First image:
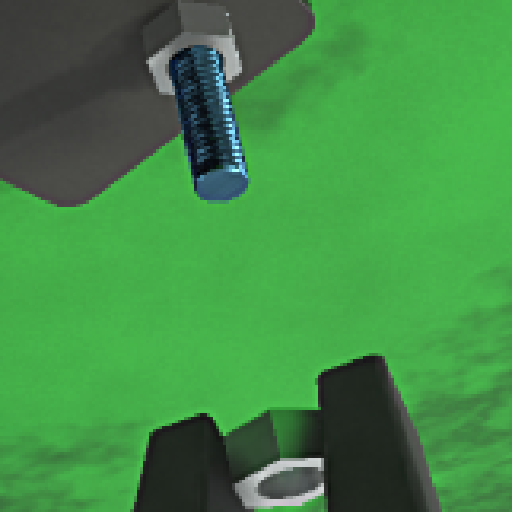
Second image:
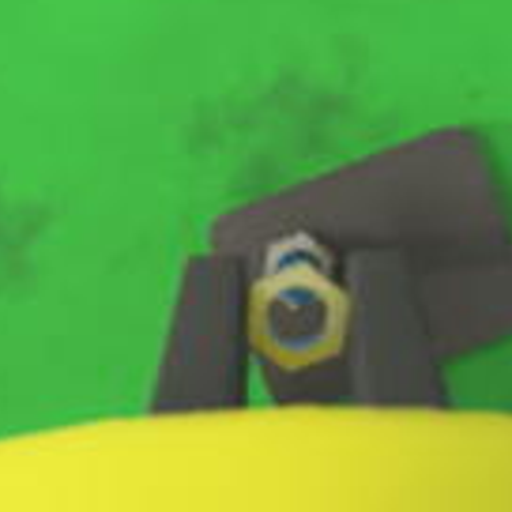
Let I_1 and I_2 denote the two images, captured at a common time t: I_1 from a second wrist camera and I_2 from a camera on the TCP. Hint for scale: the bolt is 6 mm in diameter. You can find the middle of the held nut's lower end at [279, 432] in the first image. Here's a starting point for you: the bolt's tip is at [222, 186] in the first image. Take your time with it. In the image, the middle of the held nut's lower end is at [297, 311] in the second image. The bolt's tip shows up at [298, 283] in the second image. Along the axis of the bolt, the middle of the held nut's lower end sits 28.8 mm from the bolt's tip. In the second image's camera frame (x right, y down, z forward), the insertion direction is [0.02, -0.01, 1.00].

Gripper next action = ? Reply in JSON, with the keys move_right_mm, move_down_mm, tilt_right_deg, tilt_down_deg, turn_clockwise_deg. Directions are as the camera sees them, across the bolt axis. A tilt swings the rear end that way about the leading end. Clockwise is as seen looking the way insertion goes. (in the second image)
{"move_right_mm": 0.2, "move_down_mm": 0.1, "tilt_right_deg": 0, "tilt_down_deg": 0, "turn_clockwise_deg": 0}
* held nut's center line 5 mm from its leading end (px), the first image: [291, 482]
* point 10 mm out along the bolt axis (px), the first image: [240, 265]
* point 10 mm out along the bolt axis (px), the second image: [298, 291]
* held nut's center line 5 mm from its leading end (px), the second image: [297, 317]
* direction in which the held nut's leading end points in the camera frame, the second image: [0.02, -0.01, 1.00]
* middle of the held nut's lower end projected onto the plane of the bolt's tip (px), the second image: [297, 282]
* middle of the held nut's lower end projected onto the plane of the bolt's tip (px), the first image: [224, 186]
